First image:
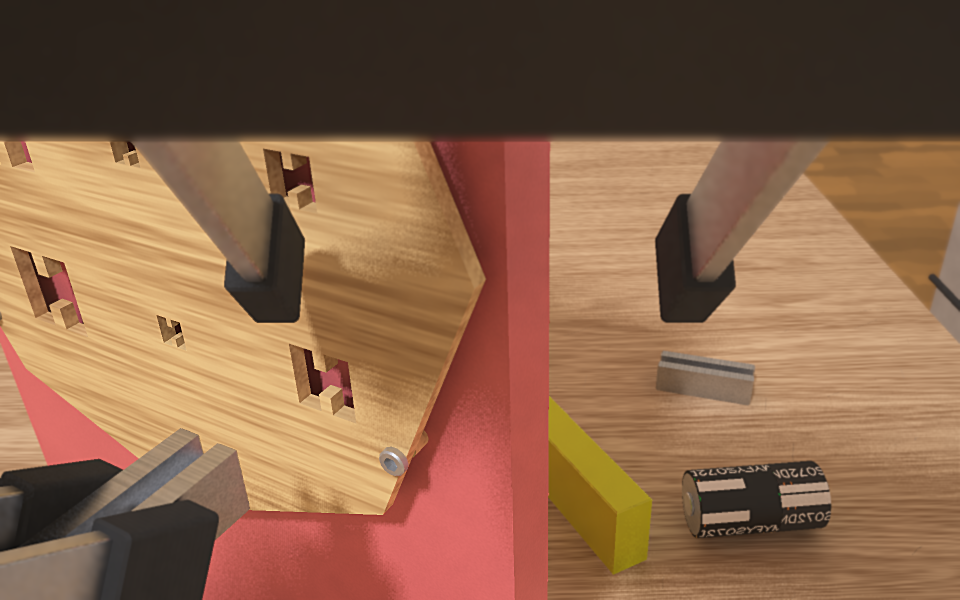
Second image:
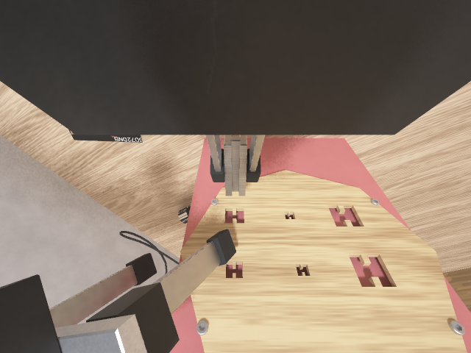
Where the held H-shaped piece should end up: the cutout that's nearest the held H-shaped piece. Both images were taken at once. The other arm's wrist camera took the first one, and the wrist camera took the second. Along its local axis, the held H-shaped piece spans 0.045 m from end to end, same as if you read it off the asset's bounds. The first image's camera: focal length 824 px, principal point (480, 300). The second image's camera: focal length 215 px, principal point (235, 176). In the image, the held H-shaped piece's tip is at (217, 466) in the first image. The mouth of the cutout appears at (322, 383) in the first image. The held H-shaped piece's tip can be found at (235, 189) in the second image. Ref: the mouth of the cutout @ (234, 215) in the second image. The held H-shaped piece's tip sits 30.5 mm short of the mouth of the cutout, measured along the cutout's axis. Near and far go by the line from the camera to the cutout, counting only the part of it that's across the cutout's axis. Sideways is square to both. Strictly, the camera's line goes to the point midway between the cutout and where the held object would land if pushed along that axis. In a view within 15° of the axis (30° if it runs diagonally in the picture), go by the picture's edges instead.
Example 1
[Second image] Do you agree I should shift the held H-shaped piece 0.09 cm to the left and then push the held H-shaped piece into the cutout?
Yes. It's already straight, so go ahead.
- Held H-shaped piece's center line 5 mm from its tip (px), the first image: (198, 482)
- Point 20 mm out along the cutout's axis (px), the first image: (259, 435)
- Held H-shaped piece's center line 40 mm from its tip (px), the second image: (235, 145)
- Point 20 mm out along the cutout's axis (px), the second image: (234, 199)
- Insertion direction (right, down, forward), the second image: [0.00, 0.75, 0.66]
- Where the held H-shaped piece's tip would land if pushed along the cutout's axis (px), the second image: (235, 215)
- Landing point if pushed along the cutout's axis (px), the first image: (319, 383)
